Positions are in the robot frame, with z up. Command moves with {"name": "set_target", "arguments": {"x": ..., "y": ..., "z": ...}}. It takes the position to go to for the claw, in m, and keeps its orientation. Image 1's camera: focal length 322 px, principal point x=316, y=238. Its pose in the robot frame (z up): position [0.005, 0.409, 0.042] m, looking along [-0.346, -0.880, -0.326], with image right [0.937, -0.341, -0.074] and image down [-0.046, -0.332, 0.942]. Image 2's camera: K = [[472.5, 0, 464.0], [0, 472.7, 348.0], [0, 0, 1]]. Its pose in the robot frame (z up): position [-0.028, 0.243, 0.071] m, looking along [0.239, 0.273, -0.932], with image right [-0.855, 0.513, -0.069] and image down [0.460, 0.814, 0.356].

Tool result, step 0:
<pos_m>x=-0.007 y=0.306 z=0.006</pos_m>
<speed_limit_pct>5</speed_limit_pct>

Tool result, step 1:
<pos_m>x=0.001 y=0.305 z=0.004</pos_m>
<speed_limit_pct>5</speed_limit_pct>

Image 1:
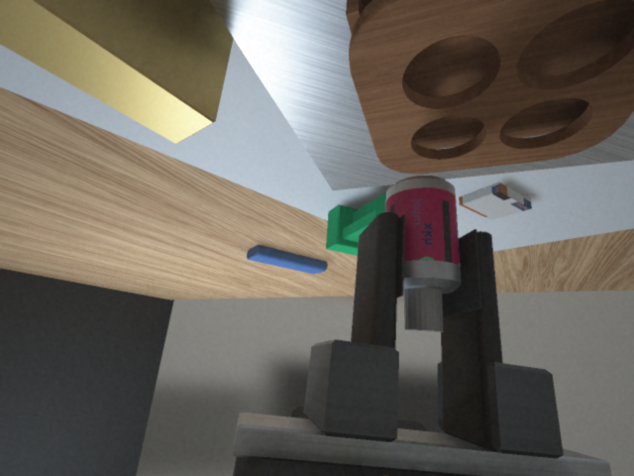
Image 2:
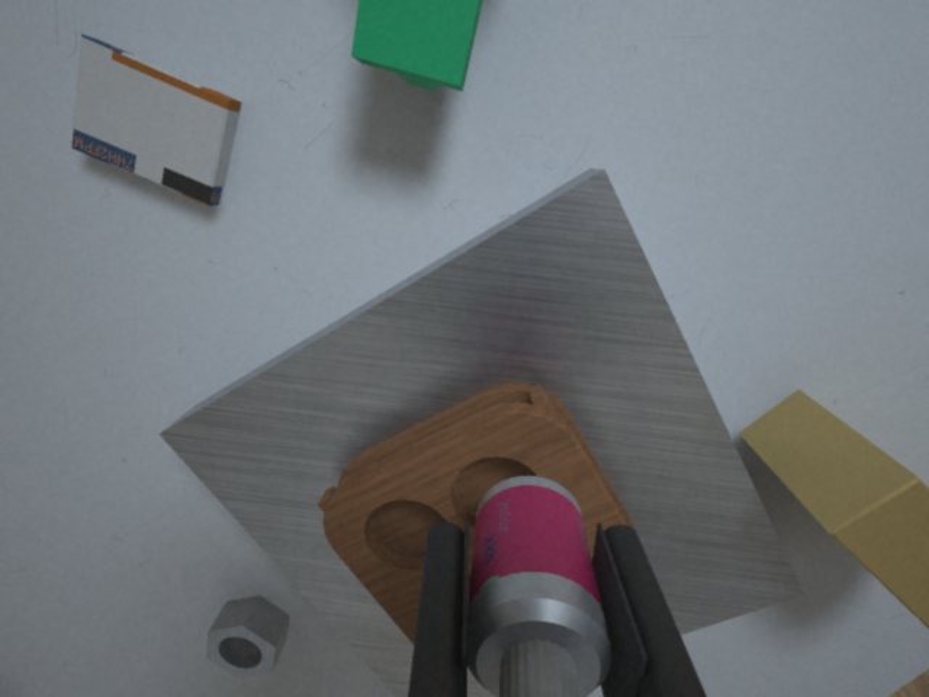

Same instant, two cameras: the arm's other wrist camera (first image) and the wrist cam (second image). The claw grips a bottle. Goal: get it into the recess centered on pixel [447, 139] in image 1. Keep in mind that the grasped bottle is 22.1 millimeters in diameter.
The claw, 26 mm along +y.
{"name": "set_target", "arguments": {"x": 0.001, "y": 0.331, "z": 0.004}}

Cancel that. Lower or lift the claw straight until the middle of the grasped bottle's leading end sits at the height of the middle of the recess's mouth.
{"name": "set_target", "arguments": {"x": 0.001, "y": 0.305, "z": -0.011}}

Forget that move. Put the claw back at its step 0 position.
{"name": "set_target", "arguments": {"x": -0.007, "y": 0.306, "z": 0.006}}
